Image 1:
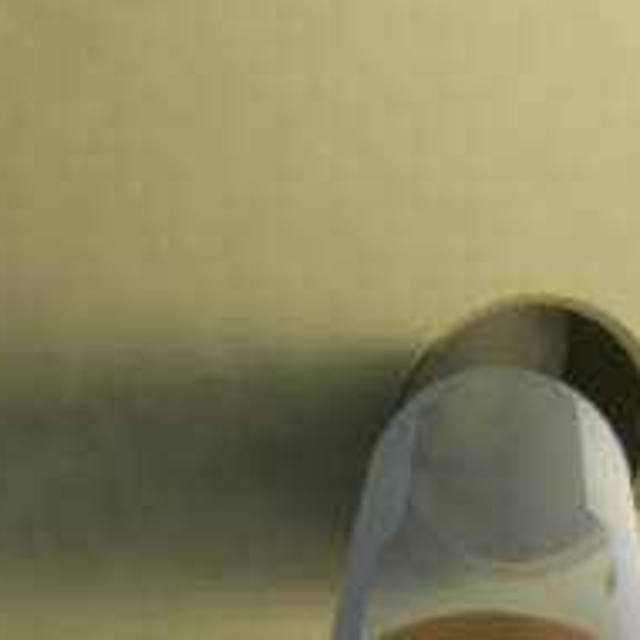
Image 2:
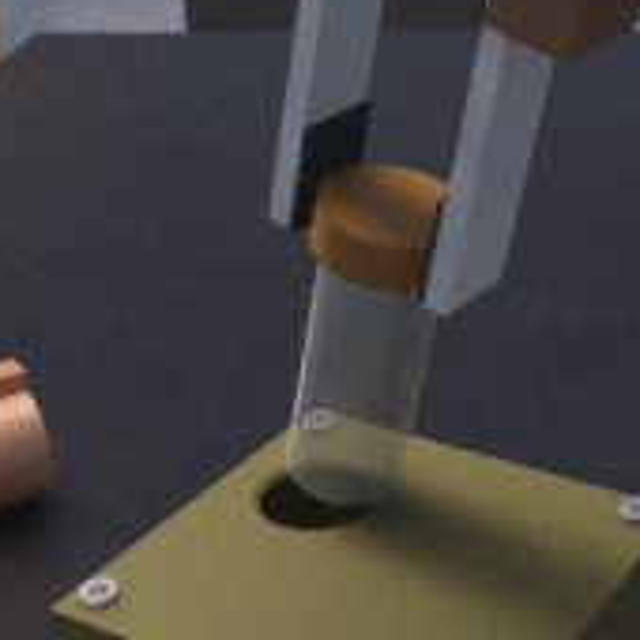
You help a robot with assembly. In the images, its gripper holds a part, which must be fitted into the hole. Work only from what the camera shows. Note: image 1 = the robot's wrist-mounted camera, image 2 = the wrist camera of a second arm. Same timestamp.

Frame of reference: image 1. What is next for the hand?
Tilt the part's tail end 15.2 degrees to the right, pivoting on its leading end. Move the part 4.1 mm to the right and 2.3 mm toward the top of the picture. Then guide it straight in.
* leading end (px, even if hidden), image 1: [498, 495]
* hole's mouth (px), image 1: [530, 437]
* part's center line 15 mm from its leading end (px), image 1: [495, 576]
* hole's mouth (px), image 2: [319, 493]
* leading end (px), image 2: [343, 468]
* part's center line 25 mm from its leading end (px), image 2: [364, 360]
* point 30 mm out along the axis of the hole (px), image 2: [310, 346]
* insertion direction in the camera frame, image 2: [0.00, 0.93, 0.36]
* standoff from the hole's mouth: 5.3 mm
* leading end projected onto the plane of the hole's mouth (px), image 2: [344, 494]
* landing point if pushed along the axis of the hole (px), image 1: [482, 469]
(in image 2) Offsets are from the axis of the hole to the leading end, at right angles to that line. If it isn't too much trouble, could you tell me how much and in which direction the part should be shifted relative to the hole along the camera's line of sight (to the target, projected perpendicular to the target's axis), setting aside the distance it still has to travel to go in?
0.9 mm away from the camera
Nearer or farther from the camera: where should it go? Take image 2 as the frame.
farther
